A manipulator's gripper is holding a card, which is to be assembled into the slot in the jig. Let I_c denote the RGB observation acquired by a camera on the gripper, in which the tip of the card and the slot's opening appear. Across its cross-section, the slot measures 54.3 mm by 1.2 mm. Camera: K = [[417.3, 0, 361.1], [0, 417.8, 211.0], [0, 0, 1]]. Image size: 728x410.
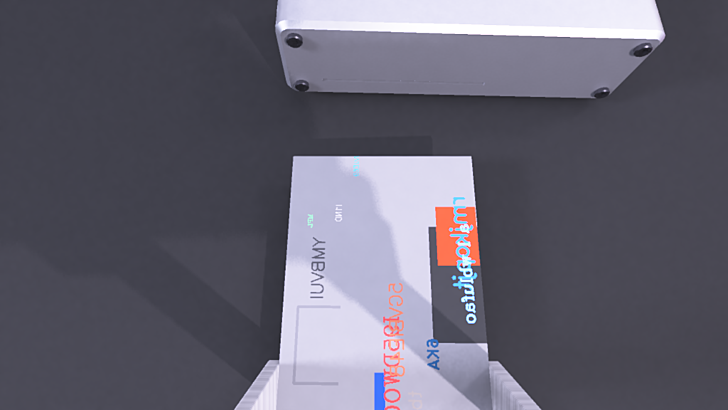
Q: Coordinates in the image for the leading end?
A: [381, 156]
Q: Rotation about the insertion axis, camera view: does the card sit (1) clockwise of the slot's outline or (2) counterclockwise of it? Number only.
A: 2
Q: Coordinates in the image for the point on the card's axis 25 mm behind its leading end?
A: [382, 235]
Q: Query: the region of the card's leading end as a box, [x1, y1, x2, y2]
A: [297, 155, 466, 157]
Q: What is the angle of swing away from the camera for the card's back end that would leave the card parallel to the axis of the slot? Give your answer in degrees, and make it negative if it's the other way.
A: -1
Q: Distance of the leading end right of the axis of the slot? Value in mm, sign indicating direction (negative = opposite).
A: -7.5
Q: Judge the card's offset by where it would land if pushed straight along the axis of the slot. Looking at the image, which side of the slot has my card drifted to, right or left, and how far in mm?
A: Left, 7.5 mm
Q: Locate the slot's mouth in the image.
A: [403, 81]
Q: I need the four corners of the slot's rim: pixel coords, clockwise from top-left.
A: [325, 78], [481, 82], [480, 84], [325, 81]
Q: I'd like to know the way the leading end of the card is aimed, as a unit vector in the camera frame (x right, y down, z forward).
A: [0.01, -0.95, 0.32]
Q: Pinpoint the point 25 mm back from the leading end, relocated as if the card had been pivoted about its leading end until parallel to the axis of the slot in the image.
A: [382, 235]
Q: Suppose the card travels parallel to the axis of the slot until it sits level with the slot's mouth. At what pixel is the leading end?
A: [380, 77]
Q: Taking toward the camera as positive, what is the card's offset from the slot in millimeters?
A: 2.9 mm
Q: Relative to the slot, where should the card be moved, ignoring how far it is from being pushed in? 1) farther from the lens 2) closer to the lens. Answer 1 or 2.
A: 1
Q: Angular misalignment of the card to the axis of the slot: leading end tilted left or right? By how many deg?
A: 0°
